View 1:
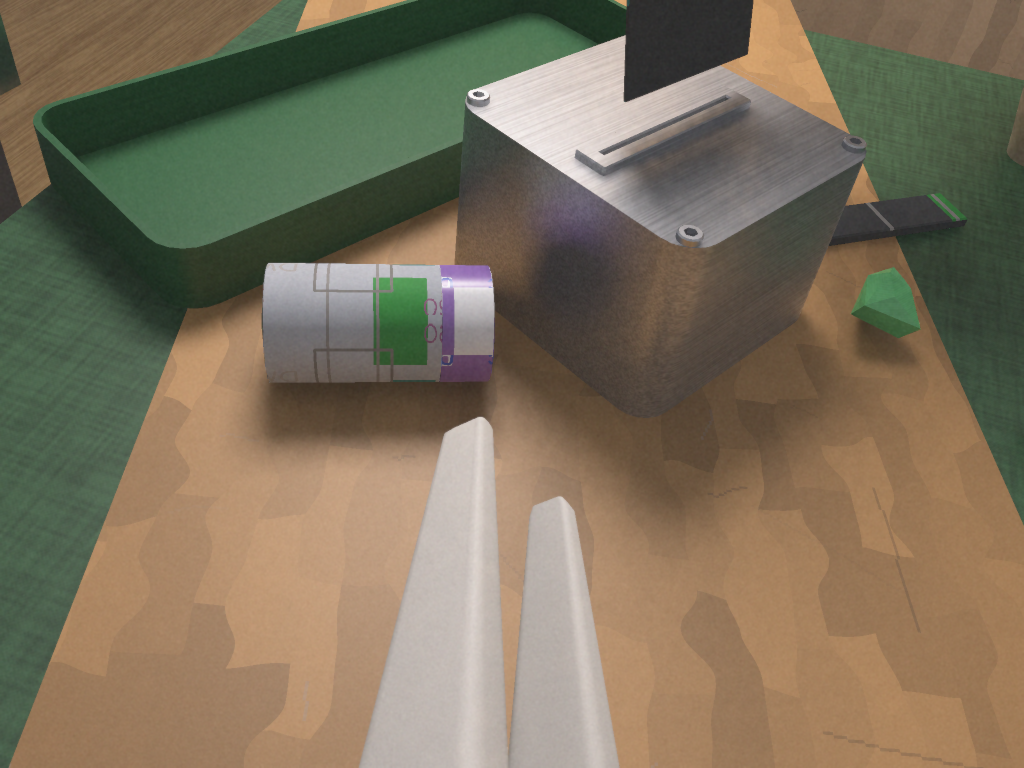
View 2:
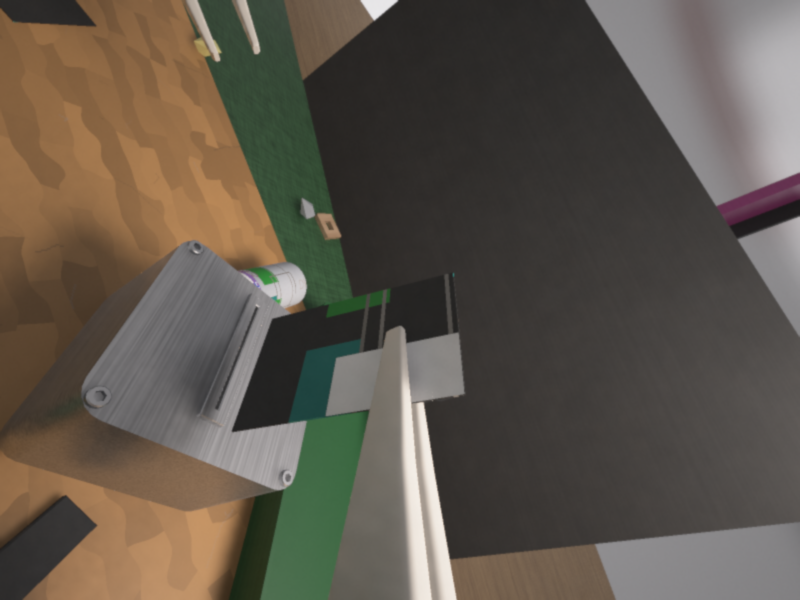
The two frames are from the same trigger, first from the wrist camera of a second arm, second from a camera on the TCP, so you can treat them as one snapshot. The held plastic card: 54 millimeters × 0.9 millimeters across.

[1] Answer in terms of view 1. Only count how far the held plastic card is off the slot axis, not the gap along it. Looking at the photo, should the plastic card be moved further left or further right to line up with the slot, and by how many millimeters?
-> Further left, 2.5 mm
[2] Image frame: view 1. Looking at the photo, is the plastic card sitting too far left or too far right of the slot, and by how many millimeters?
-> Too far right, 2.5 mm
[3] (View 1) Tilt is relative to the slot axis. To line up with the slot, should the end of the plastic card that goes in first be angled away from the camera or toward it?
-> away
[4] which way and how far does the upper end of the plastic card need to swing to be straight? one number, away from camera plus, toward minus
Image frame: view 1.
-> -8°
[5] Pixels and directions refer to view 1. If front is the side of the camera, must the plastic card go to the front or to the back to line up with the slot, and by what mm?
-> To the front, 10.5 mm.
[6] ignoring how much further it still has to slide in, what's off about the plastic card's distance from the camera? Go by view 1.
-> it's too far
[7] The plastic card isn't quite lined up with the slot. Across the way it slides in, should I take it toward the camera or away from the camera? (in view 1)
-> toward
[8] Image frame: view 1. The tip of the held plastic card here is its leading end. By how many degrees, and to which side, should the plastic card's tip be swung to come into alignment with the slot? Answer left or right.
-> 10 degrees, left
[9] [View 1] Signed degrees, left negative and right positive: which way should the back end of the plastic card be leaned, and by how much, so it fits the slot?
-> +10°
